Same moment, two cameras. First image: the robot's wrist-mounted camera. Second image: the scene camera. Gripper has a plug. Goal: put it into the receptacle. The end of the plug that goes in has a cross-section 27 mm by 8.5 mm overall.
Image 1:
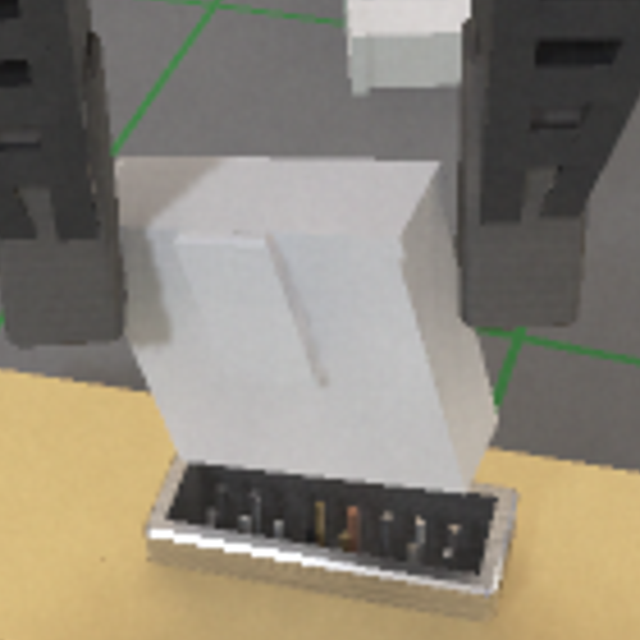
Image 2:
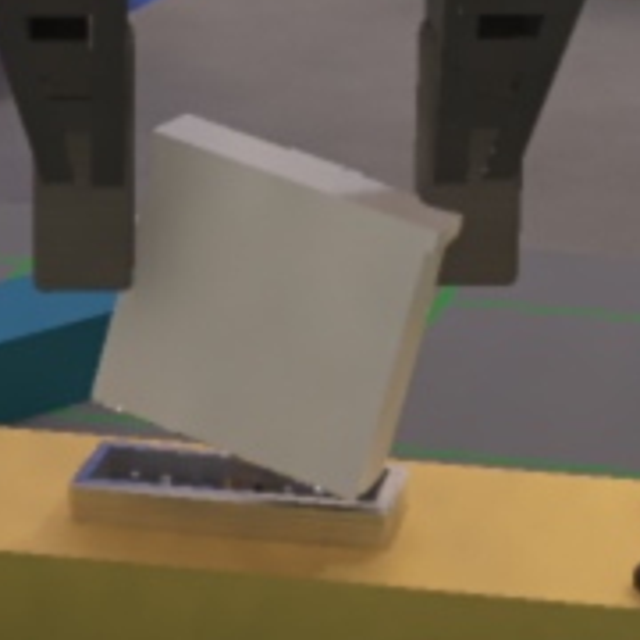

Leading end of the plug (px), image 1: (337, 443)
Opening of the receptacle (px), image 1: (332, 508)
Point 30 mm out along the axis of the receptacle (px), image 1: (325, 233)
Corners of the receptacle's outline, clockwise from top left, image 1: (195, 446), (498, 496), (479, 575), (164, 519)
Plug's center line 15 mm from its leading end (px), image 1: (290, 311)
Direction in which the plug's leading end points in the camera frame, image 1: [0.27, 0.69, 0.67]
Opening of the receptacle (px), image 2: (239, 473)
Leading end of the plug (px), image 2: (235, 439)
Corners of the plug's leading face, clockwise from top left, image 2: (89, 401), (123, 378), (381, 478), (353, 503)
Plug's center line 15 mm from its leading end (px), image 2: (276, 291)
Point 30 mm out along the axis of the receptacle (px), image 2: (244, 166)
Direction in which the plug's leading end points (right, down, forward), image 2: [-0.26, 0.94, 0.21]
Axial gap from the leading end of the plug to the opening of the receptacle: 4.6 mm
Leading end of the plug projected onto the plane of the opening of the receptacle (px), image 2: (235, 486)
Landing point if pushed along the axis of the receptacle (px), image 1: (338, 480)
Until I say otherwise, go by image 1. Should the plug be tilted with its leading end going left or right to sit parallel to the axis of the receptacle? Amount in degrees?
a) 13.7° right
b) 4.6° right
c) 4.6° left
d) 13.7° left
d
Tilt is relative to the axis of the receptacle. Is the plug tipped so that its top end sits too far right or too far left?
left
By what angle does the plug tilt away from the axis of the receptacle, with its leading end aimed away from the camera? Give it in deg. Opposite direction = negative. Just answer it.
-2.2
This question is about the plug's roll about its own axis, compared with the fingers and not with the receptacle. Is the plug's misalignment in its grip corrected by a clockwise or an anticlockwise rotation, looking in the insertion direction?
Anticlockwise
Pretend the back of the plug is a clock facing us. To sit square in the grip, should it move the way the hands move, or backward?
It should move backward, 24.9°.
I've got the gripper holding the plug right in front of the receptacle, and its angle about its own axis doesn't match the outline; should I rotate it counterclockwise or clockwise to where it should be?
Rotate it 8.5° counterclockwise.
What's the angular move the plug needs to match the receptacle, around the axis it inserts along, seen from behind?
8.5 degrees counterclockwise
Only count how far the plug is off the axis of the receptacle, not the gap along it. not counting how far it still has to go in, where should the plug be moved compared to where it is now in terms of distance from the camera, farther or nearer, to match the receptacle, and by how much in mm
nearer, 3.3 mm
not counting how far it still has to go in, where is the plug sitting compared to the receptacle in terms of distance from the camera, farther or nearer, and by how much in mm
farther, 3.3 mm
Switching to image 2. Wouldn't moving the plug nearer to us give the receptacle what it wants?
No
